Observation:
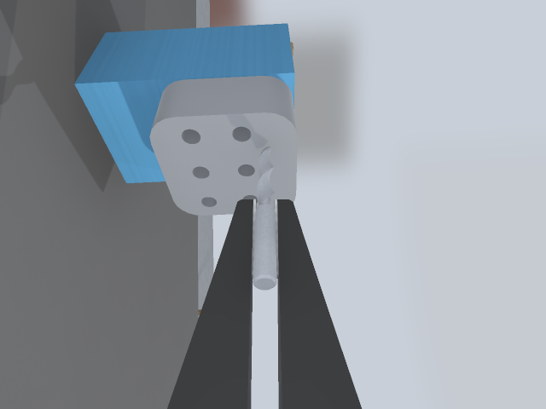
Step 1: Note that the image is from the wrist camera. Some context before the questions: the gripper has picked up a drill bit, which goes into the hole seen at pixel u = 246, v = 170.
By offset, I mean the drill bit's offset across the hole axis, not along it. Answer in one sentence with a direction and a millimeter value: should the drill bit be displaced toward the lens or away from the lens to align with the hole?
It should be displaced 11.5 mm away from the lens.
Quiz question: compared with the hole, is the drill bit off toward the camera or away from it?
Toward it
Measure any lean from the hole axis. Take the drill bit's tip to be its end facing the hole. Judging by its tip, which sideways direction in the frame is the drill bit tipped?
Right
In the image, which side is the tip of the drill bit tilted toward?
Right
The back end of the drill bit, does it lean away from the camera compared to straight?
No
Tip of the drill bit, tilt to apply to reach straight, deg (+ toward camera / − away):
11°
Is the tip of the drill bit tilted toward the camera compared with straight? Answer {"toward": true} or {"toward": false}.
{"toward": false}
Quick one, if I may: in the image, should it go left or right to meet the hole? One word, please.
left
